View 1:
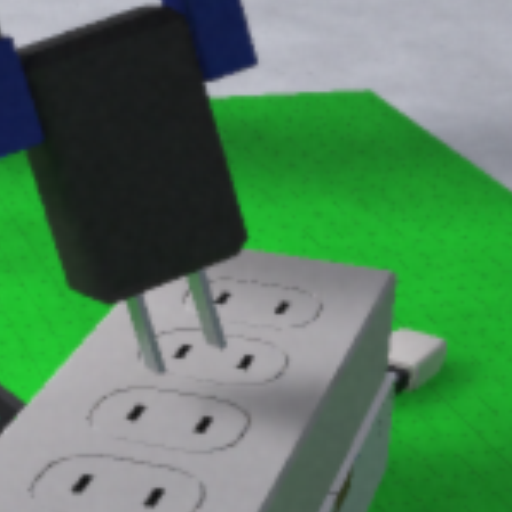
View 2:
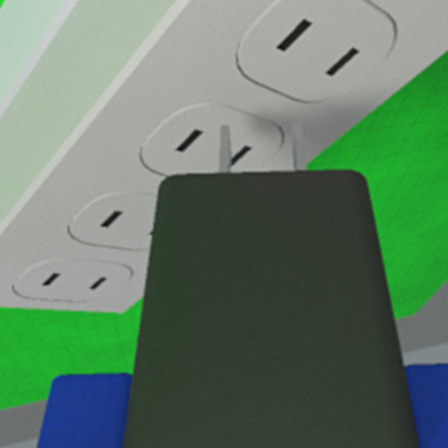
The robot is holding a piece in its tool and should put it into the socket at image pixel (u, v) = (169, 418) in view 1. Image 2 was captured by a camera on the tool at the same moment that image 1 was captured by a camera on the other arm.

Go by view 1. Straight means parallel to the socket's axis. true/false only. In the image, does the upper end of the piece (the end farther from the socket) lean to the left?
true
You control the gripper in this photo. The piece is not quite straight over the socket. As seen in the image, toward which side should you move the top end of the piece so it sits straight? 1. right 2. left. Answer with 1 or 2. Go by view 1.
1
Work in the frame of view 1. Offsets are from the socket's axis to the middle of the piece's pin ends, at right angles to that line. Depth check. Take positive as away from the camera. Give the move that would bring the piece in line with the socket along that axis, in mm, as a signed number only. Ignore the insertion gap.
-12.2
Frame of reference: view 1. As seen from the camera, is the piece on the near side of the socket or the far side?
far
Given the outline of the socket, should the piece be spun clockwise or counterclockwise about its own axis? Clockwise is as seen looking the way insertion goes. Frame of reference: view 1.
clockwise
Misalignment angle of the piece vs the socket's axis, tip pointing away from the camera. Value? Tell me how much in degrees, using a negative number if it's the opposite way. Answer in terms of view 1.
-7
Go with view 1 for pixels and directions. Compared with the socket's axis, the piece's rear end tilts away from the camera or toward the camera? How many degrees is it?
away, 7°
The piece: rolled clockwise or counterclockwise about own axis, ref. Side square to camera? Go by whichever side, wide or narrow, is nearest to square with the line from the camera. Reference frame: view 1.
counterclockwise
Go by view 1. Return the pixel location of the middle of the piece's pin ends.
x=187, y=358
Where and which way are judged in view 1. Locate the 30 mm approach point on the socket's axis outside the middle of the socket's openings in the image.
x=177, y=264
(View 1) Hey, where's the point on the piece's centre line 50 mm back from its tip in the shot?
x=109, y=100
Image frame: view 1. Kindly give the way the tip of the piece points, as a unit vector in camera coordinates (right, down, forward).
[0.28, 0.92, 0.29]
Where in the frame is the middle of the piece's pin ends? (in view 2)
x=261, y=136
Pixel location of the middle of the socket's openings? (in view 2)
x=214, y=148
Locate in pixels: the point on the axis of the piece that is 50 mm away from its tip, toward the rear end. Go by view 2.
x=269, y=395
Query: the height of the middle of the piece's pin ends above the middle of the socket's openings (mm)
6.6 mm
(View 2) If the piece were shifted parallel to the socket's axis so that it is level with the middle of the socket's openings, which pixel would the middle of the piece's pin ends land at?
x=252, y=108
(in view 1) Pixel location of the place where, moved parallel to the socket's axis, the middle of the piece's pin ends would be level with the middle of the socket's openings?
x=185, y=390
